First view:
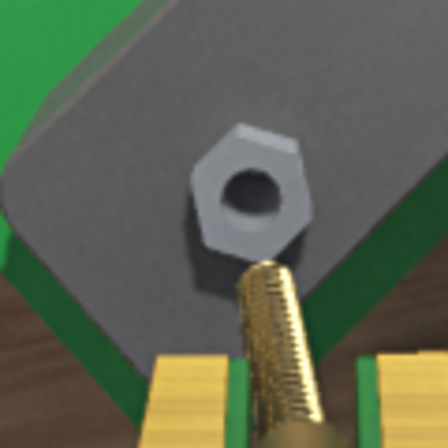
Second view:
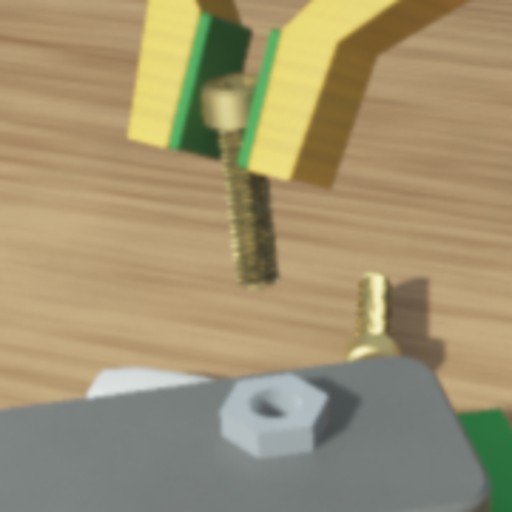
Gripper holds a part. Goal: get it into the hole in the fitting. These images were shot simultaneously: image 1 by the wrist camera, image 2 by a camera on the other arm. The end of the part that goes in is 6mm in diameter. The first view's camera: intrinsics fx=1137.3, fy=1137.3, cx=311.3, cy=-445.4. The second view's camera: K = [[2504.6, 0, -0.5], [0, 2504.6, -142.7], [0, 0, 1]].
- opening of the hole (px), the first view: (251, 200)
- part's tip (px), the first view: (264, 289)
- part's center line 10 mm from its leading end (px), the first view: (278, 363)
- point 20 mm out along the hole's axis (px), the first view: (242, 293)
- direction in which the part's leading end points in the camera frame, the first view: [-0.17, -0.04, 0.99]
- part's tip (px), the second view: (258, 281)
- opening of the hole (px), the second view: (274, 403)
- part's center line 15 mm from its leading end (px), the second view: (246, 172)
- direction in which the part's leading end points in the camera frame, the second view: [0.12, 0.98, 0.15]
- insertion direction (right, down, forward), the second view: [0.08, 0.93, 0.36]
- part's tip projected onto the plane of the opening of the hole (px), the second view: (264, 395)
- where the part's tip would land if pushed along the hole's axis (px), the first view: (269, 207)

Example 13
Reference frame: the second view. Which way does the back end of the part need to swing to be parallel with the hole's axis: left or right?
right

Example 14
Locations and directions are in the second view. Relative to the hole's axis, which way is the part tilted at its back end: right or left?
left

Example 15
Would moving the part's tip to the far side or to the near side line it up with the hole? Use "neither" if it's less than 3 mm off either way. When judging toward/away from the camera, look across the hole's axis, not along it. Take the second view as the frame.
neither

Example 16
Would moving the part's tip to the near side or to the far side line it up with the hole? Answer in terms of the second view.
near side

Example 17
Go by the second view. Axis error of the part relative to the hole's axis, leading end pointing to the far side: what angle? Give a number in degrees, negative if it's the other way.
-12
